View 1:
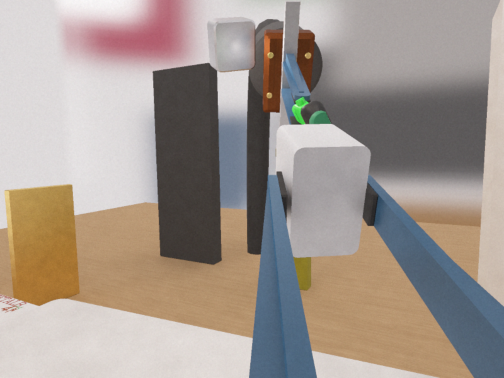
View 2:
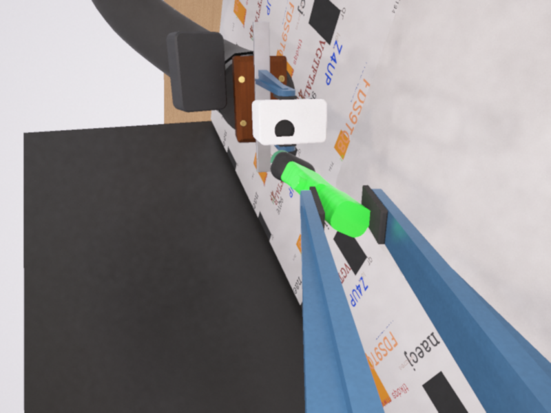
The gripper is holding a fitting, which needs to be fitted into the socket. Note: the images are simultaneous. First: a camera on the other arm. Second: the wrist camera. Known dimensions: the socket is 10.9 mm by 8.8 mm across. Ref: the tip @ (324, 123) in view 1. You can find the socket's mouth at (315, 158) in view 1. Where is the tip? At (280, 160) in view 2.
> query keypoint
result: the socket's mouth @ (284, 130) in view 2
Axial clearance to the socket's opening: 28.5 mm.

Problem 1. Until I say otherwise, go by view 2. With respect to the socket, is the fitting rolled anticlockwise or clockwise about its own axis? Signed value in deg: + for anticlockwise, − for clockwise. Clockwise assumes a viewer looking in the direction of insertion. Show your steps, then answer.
Across its tip, its midline runs from (276, 167) to (284, 153)
Matched to the socket, that would run from (280, 168) to (280, 152)
So it's rolled about 28° clockwise
Answer: -28
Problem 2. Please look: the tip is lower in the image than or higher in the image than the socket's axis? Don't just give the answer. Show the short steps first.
Tip at (280, 160), socket at (284, 130)
Gap along the axis ≈ 28.5 mm
Pushed straight in, it lands at (270, 151)
Its miss has a component of 21.5 px toward the bottom of the picture
Scale that way ≈ 1.93 px/mm
Offset = 21.5 / 1.93 = 11.1 mm
Answer: Lower
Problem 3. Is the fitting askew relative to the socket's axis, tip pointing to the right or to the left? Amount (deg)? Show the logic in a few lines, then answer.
Tip at (280, 160)
50 mm back along its center line: (322, 195)
If it were straight, that would be at (307, 184)
The difference has a component of 15.7 px to the right
At about 2.89 px/mm, that's 15.7 / 2.89 = 5.4 mm
Its rear end leans asin(5.4 / 50) = 6° that way, so its tip points to the left
Answer: 6° left
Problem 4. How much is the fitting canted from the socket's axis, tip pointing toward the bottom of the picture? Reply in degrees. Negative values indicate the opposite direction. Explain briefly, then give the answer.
Tip at (280, 160)
50 mm back along its center line: (322, 195)
If it were straight, that would be at (307, 184)
The difference has a component of 11.9 px toward the bottom of the picture
At about 2.9 px/mm, that's 11.9 / 2.9 = 4.1 mm
Its rear end leans asin(4.1 / 50) = 5° that way, so its tip points toward the top of the picture
Answer: -5
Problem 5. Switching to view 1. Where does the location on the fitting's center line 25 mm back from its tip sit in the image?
(314, 118)
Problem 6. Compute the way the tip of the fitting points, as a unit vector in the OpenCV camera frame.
[0.01, 0.27, -0.96]
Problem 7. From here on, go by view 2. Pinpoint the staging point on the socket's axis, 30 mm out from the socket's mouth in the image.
(297, 135)
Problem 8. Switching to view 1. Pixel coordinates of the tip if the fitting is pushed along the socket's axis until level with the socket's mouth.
(345, 138)
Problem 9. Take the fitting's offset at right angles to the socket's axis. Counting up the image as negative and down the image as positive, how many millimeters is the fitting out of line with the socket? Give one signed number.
-7.5 mm
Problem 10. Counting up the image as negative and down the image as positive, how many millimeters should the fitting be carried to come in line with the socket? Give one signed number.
+7.5 mm
